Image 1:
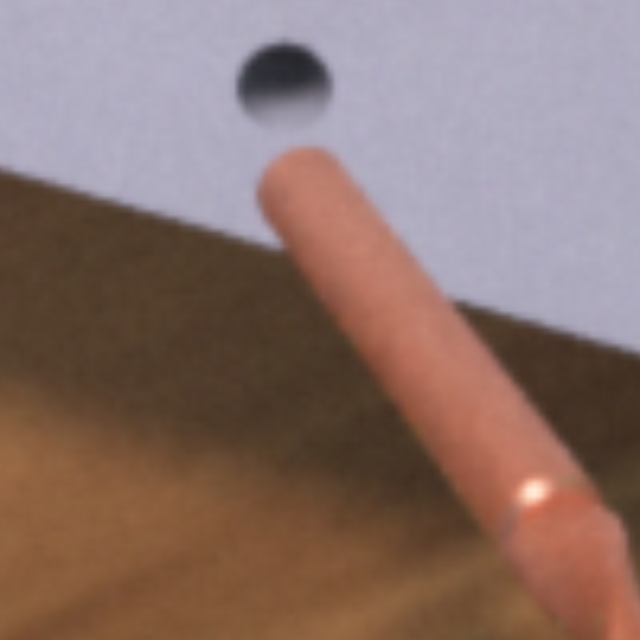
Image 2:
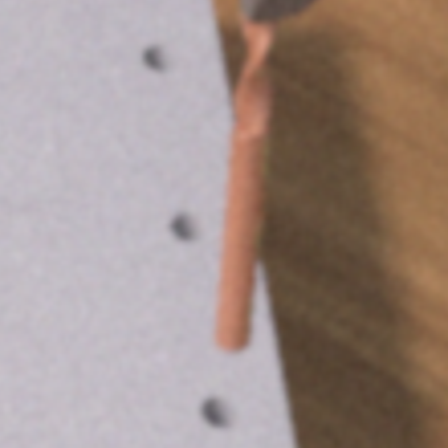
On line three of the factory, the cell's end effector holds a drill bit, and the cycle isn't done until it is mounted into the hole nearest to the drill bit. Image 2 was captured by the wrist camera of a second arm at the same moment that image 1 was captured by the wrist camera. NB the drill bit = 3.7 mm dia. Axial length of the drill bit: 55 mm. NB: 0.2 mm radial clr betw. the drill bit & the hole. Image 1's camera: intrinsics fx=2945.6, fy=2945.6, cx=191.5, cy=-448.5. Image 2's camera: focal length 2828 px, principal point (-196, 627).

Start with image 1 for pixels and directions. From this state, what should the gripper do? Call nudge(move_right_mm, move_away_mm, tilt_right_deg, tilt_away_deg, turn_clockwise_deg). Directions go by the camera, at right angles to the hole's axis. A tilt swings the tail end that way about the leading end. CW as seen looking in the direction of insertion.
nudge(-0.5, 0.4, -19, -3, 0)
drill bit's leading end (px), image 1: (298, 184)
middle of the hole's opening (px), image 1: (284, 87)
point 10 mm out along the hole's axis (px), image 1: (284, 186)
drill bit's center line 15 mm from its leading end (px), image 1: (442, 378)
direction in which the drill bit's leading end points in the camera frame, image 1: [-0.30, -0.26, 0.92]
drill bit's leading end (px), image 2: (232, 344)
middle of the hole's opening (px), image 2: (220, 412)
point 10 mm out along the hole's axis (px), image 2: (236, 351)
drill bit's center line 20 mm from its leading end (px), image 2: (247, 169)
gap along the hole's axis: 11 mm
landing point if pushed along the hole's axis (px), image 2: (214, 409)
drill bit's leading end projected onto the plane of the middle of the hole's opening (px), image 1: (297, 79)
